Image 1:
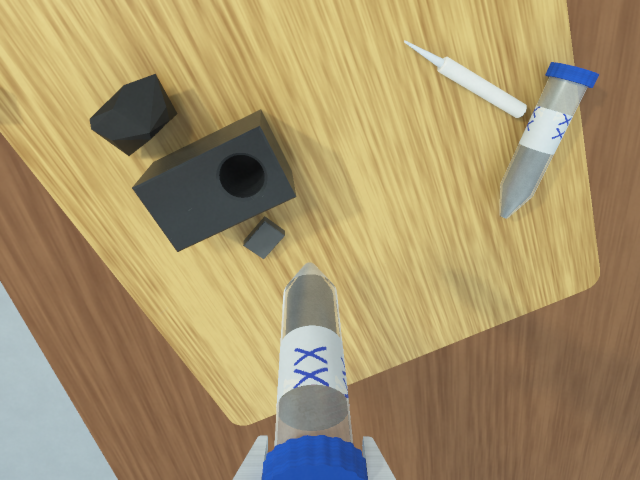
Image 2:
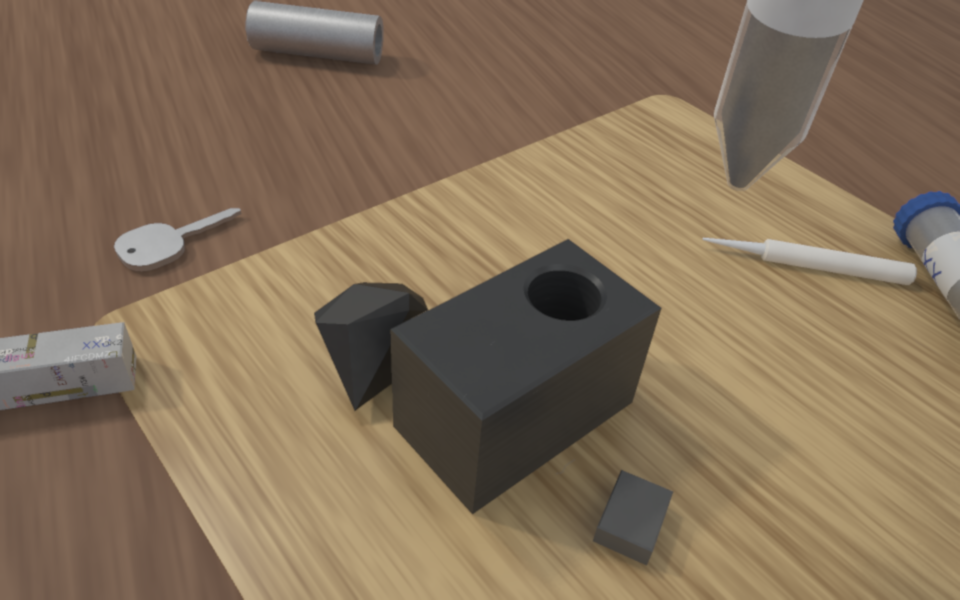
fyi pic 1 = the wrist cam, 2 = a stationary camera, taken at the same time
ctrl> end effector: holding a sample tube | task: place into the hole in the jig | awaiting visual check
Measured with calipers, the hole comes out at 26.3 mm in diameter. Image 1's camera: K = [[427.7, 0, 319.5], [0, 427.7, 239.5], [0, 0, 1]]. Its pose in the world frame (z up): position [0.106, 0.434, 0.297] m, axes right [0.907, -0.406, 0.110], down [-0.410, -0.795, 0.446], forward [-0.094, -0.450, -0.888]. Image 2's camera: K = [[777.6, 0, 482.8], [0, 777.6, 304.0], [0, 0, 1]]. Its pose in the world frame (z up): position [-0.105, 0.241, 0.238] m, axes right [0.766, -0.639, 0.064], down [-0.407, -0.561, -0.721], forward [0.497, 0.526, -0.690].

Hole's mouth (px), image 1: (241, 177)
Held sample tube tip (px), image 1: (309, 267)
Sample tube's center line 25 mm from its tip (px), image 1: (310, 300)
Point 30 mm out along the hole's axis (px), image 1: (239, 195)
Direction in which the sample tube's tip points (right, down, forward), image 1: [-0.03, -0.53, 0.85]
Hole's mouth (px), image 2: (565, 291)
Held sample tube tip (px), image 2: (738, 184)
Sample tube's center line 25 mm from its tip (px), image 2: (763, 111)
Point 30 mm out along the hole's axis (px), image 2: (577, 224)
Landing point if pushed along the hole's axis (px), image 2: (686, 331)
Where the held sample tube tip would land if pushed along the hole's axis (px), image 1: (300, 218)
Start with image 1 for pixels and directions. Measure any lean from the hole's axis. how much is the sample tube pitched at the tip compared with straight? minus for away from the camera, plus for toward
+6°
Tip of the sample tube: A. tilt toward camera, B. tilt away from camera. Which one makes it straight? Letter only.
B
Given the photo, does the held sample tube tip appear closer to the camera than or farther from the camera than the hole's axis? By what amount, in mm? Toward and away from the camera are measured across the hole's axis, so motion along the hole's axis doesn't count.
26.8 mm farther
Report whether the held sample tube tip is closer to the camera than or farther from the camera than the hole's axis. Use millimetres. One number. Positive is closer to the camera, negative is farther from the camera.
-26.8
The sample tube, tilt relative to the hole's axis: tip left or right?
Right
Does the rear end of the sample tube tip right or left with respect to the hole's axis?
Left
